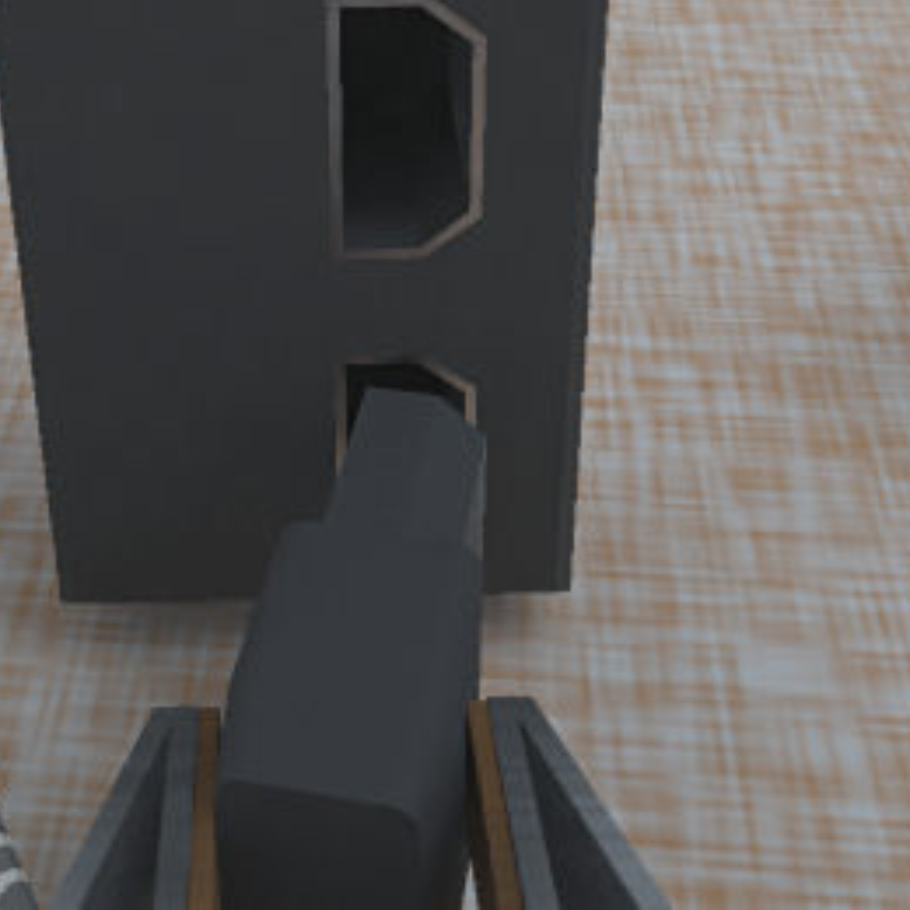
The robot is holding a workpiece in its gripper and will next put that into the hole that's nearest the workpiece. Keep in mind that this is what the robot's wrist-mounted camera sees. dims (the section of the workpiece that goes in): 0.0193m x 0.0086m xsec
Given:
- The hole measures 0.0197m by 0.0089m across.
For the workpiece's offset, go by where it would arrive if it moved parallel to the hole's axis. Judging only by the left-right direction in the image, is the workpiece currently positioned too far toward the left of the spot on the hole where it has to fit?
No
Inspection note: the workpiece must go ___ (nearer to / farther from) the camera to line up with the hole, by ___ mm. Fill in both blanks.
Farther from, 1.5 mm
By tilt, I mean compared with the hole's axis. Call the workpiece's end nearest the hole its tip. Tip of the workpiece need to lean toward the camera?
Yes
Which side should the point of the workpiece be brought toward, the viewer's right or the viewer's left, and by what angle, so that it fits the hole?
The viewer's left, 13°
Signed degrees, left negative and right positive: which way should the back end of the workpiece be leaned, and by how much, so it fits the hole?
+13°
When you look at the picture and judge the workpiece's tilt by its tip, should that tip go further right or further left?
The tip should go further left.
